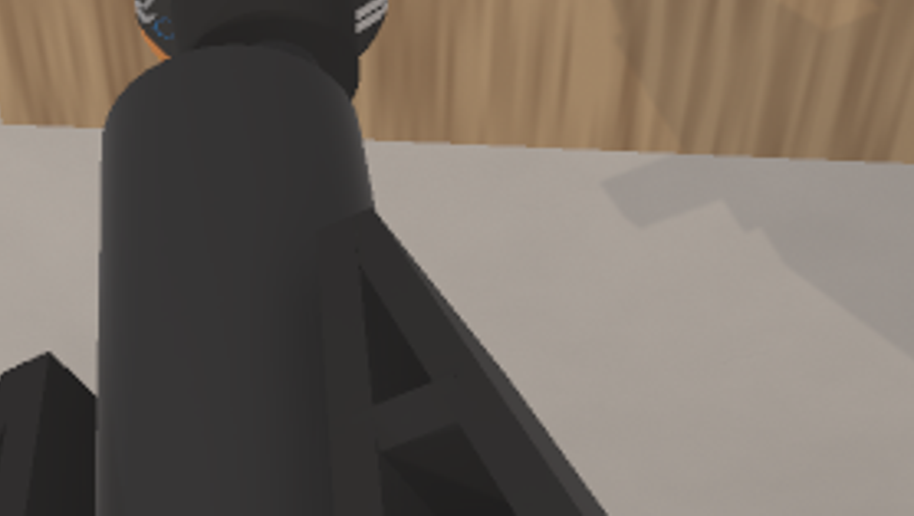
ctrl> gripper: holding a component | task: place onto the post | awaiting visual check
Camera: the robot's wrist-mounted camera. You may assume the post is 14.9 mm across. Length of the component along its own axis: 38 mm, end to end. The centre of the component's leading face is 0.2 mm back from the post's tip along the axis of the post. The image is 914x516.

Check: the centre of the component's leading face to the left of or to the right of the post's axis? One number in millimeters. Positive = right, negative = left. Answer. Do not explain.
-3.4
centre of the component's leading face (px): [230, 141]
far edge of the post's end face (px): [279, 154]
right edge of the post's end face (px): [308, 128]
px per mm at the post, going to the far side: 10.2
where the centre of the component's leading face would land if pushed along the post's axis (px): [230, 139]
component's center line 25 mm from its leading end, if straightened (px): [256, 453]
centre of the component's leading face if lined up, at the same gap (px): [277, 133]
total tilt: 0°
